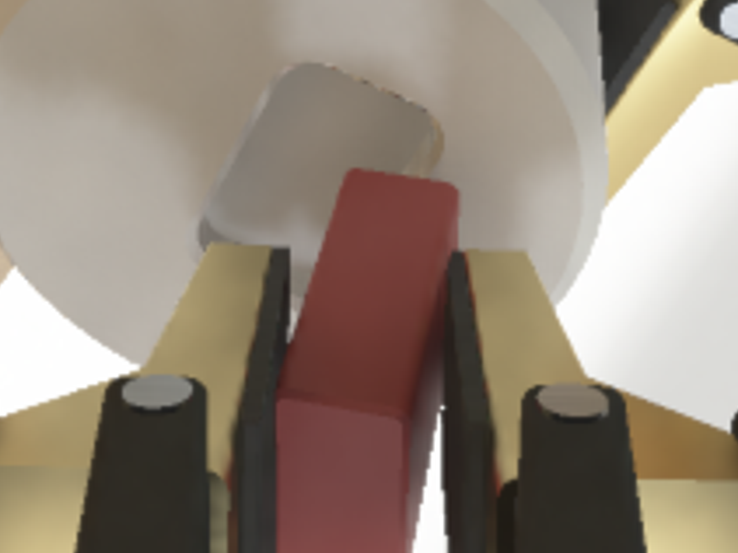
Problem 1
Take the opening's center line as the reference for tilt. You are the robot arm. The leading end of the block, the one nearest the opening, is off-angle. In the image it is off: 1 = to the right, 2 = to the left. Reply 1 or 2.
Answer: 1
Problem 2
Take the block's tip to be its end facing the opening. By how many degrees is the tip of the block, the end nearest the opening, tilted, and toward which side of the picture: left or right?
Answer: 6° to the right
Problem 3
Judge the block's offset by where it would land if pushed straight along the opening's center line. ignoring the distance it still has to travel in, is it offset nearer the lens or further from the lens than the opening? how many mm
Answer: further from the lens, 3.1 mm
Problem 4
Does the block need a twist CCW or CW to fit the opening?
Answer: It needs a 24° twist CW.
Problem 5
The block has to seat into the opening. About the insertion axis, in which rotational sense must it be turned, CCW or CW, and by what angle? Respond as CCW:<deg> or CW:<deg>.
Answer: CW:24
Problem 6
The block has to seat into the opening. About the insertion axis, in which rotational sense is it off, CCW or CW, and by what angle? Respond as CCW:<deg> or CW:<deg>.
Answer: CCW:24
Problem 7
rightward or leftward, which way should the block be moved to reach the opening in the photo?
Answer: leftward
